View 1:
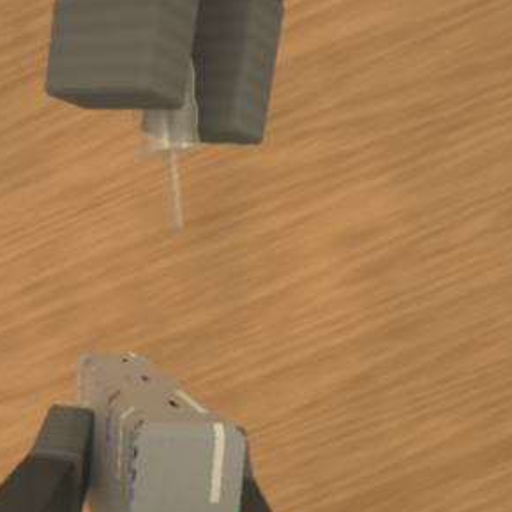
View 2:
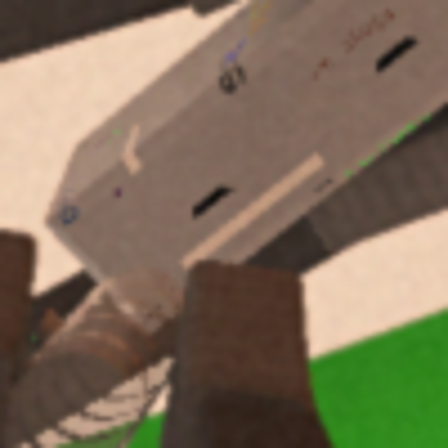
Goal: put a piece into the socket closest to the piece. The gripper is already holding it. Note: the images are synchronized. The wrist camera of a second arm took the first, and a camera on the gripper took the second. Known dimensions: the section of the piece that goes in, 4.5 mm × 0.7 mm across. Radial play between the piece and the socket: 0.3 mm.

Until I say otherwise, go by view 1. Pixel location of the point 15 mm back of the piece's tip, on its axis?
(165, 128)

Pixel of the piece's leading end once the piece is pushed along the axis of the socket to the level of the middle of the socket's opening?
(161, 405)

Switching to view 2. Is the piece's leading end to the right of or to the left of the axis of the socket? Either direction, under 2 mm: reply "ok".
Left

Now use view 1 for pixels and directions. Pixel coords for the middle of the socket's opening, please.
(172, 403)

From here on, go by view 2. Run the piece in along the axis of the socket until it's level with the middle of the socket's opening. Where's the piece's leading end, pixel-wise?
(181, 196)

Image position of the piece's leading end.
(158, 299)

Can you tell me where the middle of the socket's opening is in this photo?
(210, 200)

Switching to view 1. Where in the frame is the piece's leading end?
(175, 229)

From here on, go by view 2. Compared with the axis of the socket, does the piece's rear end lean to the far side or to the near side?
Near side

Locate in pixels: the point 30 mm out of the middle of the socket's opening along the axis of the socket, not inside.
(189, 312)

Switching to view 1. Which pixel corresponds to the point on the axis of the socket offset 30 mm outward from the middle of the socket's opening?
(186, 220)

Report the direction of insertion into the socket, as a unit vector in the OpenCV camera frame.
[-0.08, 0.98, 0.19]

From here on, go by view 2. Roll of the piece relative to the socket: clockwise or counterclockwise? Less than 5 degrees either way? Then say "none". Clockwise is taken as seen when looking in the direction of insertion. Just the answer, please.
Counterclockwise

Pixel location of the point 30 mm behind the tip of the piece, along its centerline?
(80, 398)

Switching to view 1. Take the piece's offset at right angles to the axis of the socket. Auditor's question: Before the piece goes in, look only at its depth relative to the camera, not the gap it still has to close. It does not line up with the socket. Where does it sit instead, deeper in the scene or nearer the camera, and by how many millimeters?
Nearer the camera, 2.5 mm

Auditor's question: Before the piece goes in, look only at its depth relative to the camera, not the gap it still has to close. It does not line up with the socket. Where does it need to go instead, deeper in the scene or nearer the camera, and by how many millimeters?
Deeper in the scene, 2.5 mm
